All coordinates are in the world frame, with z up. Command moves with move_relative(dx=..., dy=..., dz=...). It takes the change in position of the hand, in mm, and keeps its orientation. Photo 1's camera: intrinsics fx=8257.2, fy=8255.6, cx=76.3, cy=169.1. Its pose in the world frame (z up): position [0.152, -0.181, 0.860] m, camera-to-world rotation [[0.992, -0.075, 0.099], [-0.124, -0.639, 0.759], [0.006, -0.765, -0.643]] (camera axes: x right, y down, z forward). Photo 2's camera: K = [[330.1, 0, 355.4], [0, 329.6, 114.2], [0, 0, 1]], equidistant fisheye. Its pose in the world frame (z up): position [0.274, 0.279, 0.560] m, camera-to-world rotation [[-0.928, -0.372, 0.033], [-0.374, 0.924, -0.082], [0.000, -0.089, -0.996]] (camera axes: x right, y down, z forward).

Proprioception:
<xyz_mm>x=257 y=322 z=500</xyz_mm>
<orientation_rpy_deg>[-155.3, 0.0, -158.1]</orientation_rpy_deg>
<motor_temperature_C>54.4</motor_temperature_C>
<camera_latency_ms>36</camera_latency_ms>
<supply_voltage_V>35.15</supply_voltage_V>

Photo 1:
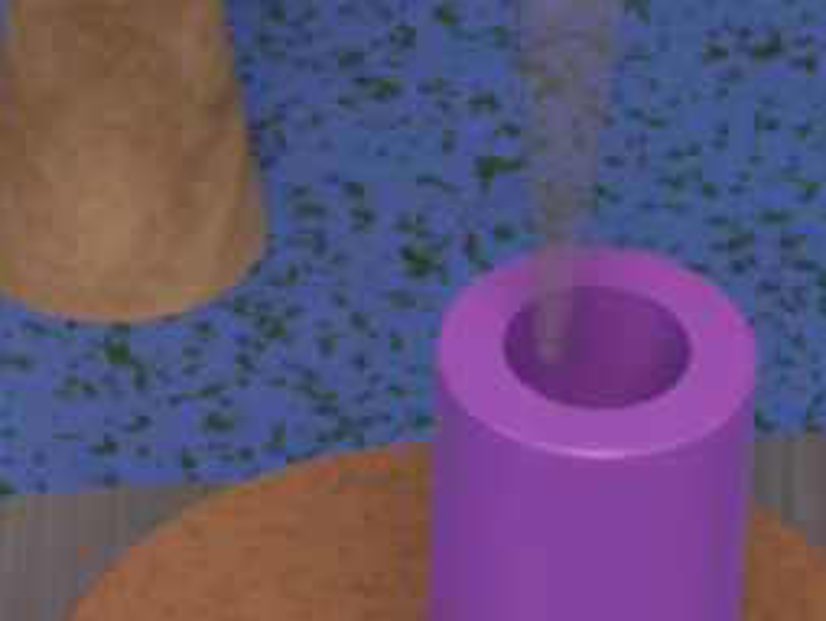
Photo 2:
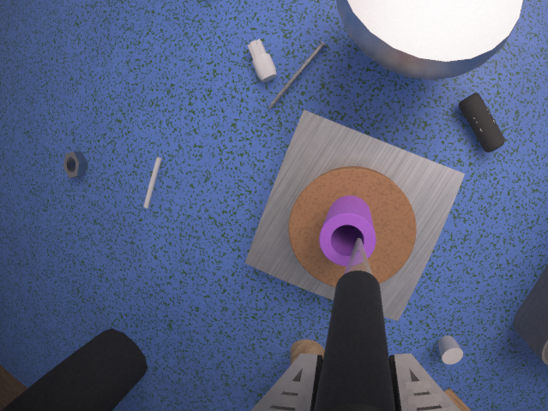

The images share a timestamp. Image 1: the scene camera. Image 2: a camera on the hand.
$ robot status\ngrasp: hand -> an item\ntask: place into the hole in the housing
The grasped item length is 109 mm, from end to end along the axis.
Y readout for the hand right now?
322

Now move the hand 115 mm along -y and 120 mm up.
move_relative(dx=0, dy=-115, dz=120)

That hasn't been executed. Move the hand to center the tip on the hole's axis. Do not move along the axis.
move_relative(dx=5, dy=3, dz=0)
